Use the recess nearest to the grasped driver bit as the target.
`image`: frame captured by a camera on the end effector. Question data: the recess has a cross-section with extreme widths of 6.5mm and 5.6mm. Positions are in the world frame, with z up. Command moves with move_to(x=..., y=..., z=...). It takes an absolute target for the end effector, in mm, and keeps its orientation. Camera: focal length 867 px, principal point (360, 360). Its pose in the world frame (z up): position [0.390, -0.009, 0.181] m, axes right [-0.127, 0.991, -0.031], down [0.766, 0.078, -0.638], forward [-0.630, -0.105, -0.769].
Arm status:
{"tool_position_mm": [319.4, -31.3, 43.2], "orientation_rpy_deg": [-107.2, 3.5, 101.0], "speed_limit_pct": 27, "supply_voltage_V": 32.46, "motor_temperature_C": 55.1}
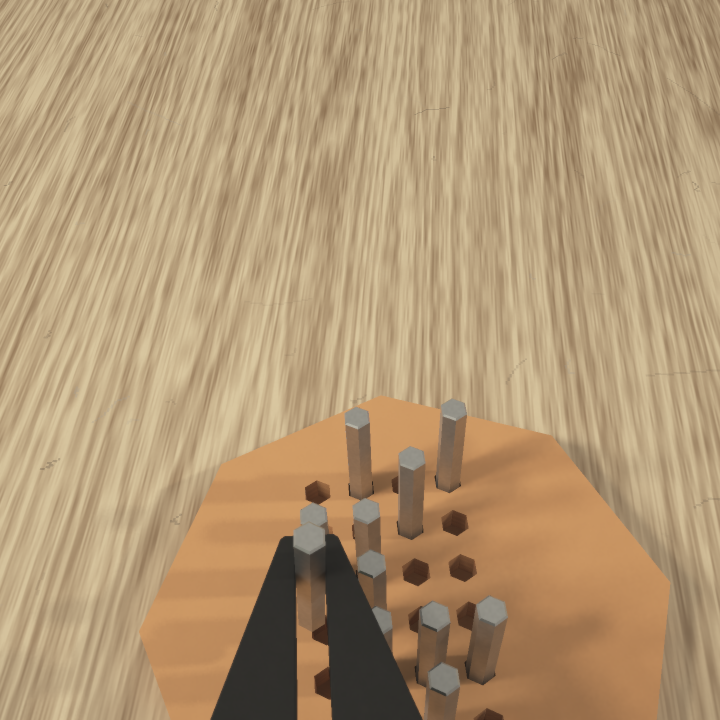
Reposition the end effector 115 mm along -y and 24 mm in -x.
move_to(x=295.4, y=-146.3, z=43.2)
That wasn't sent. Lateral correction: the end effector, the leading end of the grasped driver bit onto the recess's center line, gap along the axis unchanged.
move_to(x=316.1, y=-29.9, z=43.2)
